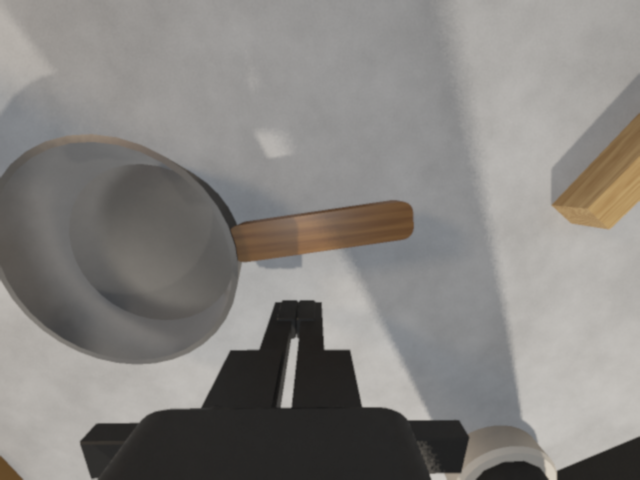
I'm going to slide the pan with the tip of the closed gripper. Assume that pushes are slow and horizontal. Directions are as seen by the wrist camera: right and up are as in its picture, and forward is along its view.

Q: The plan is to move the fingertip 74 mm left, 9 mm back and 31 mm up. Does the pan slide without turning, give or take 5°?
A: Yes.

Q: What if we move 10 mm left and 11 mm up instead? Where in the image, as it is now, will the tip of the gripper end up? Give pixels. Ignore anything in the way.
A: [283, 292]

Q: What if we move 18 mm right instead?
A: [326, 309]
